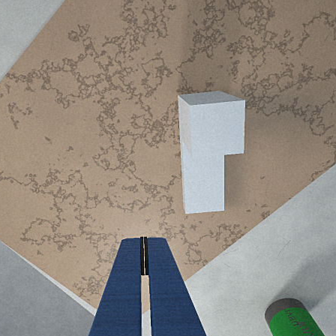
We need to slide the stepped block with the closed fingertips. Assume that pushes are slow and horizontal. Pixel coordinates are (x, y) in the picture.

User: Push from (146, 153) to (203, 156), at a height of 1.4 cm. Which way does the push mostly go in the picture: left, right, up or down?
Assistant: right

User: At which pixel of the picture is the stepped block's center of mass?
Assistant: (205, 139)

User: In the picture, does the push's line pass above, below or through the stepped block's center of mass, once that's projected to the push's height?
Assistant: Below it

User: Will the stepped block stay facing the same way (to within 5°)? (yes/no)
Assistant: no
